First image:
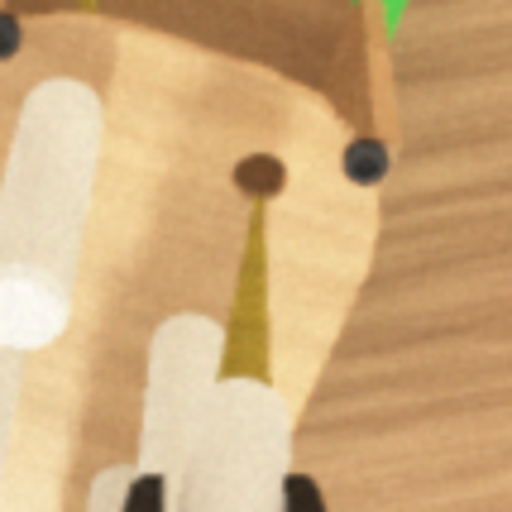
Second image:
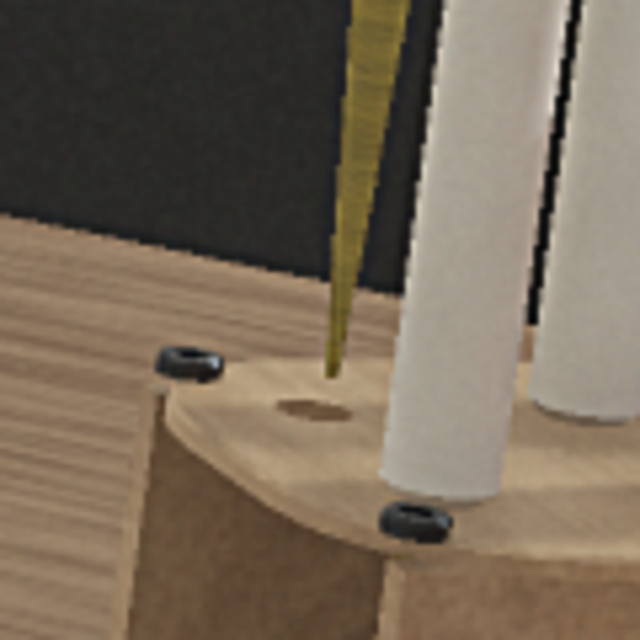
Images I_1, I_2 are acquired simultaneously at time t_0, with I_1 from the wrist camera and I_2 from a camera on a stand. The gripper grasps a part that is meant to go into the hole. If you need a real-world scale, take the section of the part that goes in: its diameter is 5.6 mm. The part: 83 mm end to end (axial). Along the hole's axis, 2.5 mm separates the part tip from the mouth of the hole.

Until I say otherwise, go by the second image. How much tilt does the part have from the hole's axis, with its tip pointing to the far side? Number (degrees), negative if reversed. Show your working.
If it were straight, the part would be seen about 76° from end-on
It's seen about 74° from end-on
Its rear end leans 76 - 74 = 2° to the near side, so its tip points to the far side
Final answer: 2
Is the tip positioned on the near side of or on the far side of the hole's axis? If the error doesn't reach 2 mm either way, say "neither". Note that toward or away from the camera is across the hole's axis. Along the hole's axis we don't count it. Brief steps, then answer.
The second image: tip at (331, 376), hole at (313, 410)
The first image: tip at (259, 199), hole at (260, 178)
Let g be the gap along the axis, d the offset away from the second image's camera, and s the offset to the right in the second image
s ≈ 0.9 mm
In the second image it looks 2.6 mm out along the axis: 0.97 g + 0.24 d = 2.6
In the first image it looks 0.0 mm across the axis (right is positive): 0.71 d - 0.71 s = 0.0
Solving: g = 2.5 mm, d = 0.9 mm
Final answer: neither
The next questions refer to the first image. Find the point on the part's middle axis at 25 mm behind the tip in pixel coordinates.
(249, 315)
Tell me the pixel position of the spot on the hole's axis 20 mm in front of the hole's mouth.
(258, 272)
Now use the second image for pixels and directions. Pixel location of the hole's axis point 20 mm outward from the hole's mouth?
(350, 146)
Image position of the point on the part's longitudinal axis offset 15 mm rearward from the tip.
(357, 180)
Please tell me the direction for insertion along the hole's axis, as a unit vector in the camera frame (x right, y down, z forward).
[-0.14, 0.98, 0.14]
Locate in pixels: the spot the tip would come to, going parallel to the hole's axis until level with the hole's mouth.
(326, 409)
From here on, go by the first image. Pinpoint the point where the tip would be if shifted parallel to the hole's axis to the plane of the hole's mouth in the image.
(260, 188)
